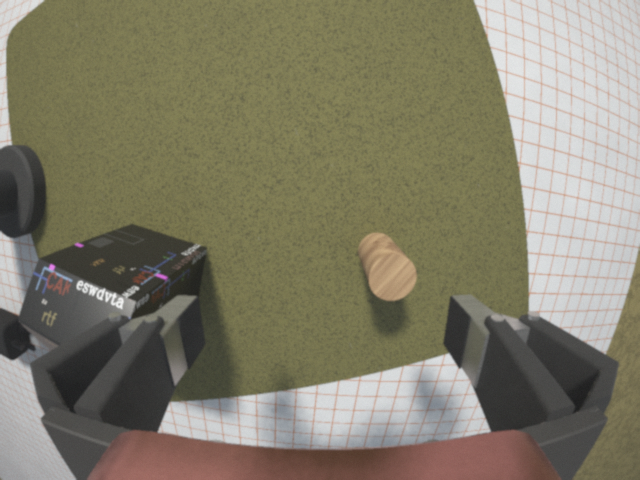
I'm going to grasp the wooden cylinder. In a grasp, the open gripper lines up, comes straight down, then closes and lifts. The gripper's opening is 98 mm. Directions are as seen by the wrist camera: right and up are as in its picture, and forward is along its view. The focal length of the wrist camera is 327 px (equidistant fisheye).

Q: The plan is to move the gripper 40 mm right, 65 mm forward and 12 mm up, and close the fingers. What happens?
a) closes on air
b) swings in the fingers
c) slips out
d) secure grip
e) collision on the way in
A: d

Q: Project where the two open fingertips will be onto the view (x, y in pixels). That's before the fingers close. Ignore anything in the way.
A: (307, 275) and (466, 272)

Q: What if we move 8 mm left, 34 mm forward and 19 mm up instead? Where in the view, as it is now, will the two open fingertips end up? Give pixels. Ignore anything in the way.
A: (209, 267) and (406, 267)
